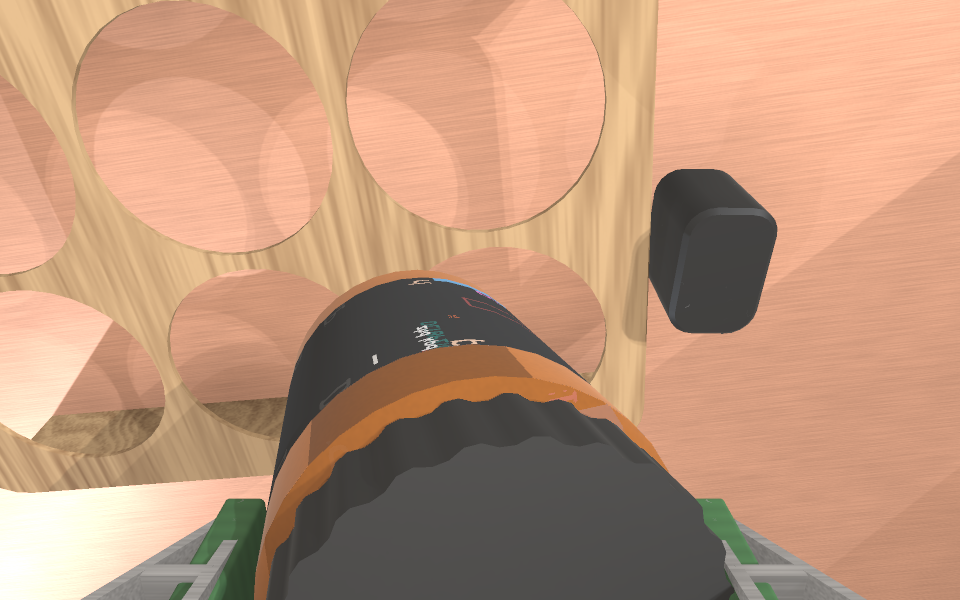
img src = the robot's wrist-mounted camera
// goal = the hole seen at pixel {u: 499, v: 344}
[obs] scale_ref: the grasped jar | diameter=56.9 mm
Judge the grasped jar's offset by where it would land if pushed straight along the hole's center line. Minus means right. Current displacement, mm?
22.5 mm
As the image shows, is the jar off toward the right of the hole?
No
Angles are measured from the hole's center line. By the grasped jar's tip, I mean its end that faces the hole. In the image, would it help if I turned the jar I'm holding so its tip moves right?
Yes
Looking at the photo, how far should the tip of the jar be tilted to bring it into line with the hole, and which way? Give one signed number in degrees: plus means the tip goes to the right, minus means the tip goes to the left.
12°
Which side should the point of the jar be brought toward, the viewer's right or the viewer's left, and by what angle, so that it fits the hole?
The viewer's right, 12°
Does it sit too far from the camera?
No.
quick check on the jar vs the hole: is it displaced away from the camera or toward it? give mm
toward the camera, 12.5 mm
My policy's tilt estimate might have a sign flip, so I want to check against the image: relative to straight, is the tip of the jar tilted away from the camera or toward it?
The tip is tilted away from the camera.
